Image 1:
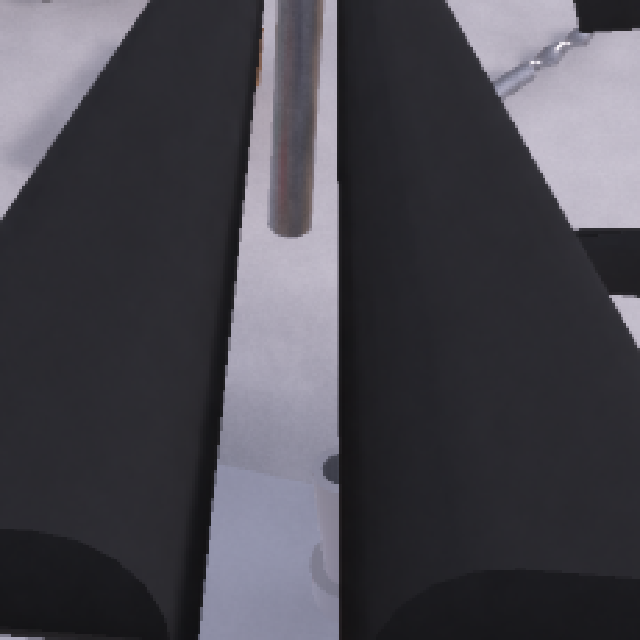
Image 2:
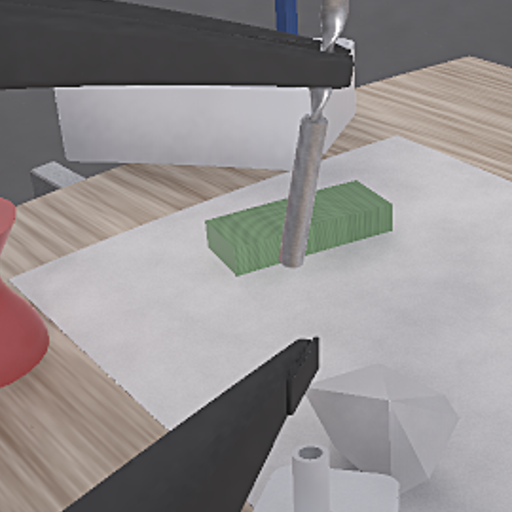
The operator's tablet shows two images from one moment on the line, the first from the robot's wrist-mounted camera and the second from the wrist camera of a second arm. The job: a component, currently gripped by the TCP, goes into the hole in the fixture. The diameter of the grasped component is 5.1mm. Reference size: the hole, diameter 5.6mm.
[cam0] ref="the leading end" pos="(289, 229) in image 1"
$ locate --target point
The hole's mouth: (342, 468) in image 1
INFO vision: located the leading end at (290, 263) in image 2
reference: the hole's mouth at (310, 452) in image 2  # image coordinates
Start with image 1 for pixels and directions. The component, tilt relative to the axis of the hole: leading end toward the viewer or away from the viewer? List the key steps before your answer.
Leading end at (289, 229)
20 mm back along its center line: (297, 72)
If it were straight, that would be at (271, 85)
The difference has a component of 13.2 px away from the viewer
At about 4.8 px/mm, that's 13.2 / 4.8 = 2.8 mm
Its rear end leans asin(2.8 / 20) = 8° that way, so its leading end points toward the viewer
=> Toward
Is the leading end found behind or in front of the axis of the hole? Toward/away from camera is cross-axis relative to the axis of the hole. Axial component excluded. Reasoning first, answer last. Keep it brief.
Image 1: leading end at (289, 229), hole at (342, 468)
Image 2: leading end at (290, 263), hole at (310, 452)
Let g be the gap along the axis, d the offset away from image 1's camera, and s the offset to the right in image 1
s ≈ -3.0 mm
In image 1 it looks 27.3 mm out along the axis: 0.69 g + 0.73 d + 0.01 s = 27.3
In image 2 it looks -3.5 mm across the axis (right is positive): 0.99 d + 0.16 s = -3.5
Solving: g = 42.8 mm, d = -3.1 mm
=> In front
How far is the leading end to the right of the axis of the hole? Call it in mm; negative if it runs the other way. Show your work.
Leading end at (289, 229), hole at (342, 468)
Gap along the axis ≈ 43.1 mm
Pushed straight in, it lands at (322, 488)
Its miss has a component of 22.6 px to the left
Scale that way ≈ 7.59 px/mm
Offset = 22.6 / 7.59 = 3.0 mm
=> -3.0
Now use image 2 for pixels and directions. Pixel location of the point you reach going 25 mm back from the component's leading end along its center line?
(309, 148)
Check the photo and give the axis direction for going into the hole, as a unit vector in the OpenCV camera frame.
[-0.02, 0.86, 0.51]
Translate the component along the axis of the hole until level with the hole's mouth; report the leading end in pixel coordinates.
(294, 447)
